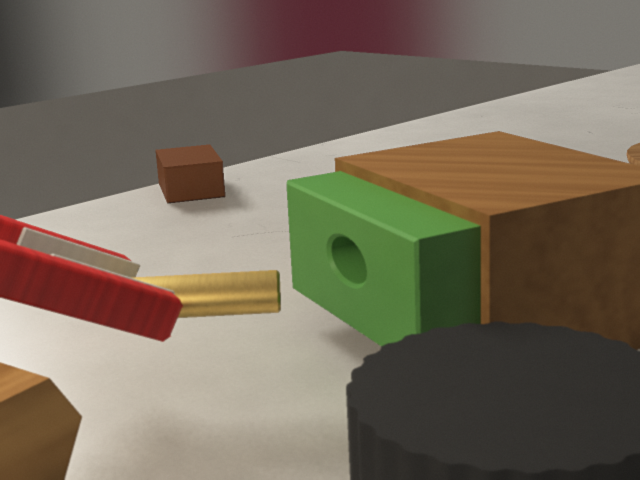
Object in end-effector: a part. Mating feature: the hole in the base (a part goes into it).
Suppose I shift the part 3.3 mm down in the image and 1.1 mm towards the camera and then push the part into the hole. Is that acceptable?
No. That move goes the wrong way. Swing the part's rear end 9.3° down in the image and 23.2° towards the camera, pivoting on its tip. Shift the part 3.3 mm up in the image and 1.1 mm towards the camera. Then push it straight in.
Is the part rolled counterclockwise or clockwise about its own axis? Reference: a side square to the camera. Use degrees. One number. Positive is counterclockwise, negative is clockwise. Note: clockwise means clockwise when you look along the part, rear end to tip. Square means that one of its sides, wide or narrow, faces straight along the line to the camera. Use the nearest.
-22.0
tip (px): [280, 290]
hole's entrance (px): [345, 260]
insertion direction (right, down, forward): [0.89, -0.18, 0.43]
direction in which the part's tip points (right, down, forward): [1.00, -0.05, 0.03]
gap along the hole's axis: 15.8 mm
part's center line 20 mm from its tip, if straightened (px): [189, 311]
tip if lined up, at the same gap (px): [279, 275]
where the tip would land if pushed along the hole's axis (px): [346, 275]
